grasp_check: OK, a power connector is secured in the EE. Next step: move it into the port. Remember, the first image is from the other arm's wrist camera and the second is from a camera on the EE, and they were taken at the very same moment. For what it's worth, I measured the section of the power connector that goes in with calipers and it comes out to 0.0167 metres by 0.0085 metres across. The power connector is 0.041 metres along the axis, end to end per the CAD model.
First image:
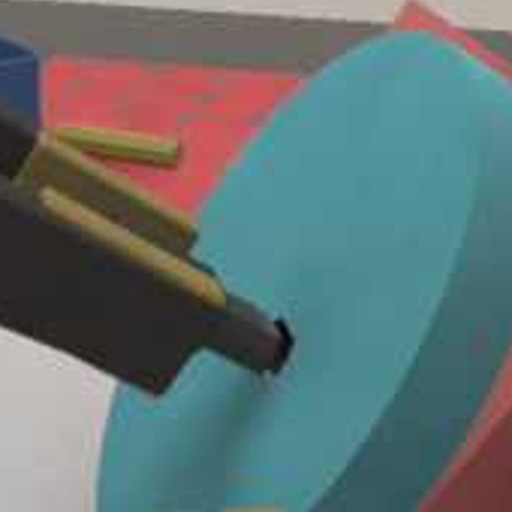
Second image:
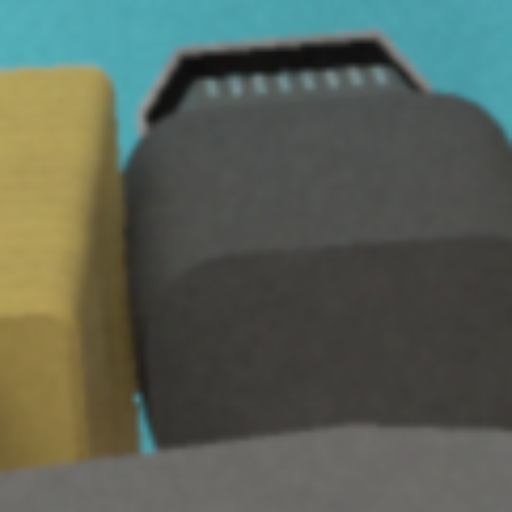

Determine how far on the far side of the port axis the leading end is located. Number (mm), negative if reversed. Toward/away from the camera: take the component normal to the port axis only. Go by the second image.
0.7
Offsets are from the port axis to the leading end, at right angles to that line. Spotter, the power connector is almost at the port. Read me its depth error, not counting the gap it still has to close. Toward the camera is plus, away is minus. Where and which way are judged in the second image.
-0.7 mm
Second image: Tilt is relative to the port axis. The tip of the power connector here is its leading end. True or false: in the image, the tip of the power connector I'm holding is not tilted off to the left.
False
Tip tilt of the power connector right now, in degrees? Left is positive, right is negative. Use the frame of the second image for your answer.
+3°
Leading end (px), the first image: [262, 340]
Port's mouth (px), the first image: [276, 344]
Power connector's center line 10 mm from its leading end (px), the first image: [224, 321]
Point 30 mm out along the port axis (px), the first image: [160, 282]
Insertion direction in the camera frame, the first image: [0.85, 0.42, 0.33]
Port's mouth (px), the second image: [285, 116]
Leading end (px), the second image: [297, 141]
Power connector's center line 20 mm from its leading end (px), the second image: [327, 242]
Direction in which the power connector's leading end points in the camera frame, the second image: [-0.01, -0.14, 0.99]
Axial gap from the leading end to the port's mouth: 3.5 mm
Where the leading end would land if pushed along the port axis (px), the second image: [295, 125]
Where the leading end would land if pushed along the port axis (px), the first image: [275, 347]
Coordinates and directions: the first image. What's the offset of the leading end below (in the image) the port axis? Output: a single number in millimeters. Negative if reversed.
0.8
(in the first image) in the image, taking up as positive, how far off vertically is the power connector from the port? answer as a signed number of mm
-0.8 mm
